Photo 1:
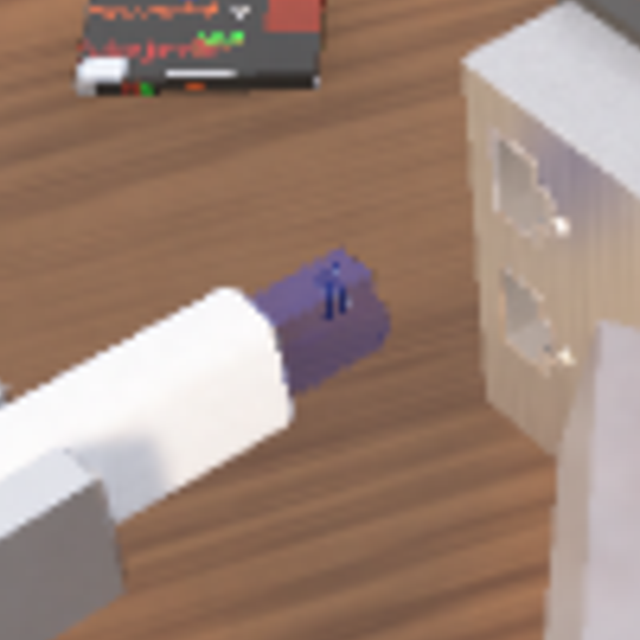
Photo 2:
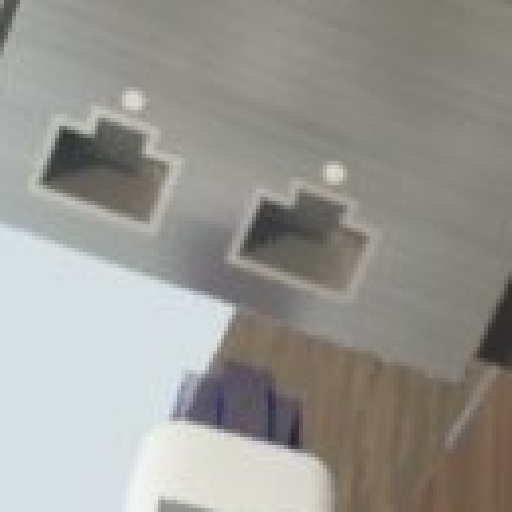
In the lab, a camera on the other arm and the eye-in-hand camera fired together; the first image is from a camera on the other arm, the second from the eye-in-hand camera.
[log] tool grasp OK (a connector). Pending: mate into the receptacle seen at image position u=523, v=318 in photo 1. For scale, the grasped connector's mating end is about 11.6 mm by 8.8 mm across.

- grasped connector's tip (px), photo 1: (363, 296)
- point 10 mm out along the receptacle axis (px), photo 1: (458, 358)
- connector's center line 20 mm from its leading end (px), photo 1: (224, 374)
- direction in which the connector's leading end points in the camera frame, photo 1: [0.76, -0.42, 0.49]
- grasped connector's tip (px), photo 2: (234, 413)
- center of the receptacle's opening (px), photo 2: (303, 246)
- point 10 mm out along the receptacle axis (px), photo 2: (306, 282)
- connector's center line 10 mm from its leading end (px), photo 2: (231, 462)
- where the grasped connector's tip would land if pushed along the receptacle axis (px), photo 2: (235, 358)
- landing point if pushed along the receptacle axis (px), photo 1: (449, 245)
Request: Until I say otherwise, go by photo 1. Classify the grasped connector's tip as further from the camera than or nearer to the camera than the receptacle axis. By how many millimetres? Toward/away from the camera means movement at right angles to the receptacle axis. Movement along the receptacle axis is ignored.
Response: further, 7.4 mm
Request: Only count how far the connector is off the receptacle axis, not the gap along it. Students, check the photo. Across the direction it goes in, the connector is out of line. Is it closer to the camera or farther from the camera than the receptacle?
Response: Farther
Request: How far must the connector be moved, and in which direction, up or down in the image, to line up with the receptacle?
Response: 12.3 mm down
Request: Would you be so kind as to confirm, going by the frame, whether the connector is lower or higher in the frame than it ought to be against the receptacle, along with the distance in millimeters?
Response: Higher, 12.3 mm
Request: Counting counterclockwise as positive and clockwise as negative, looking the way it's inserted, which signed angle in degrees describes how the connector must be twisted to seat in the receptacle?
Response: -5°
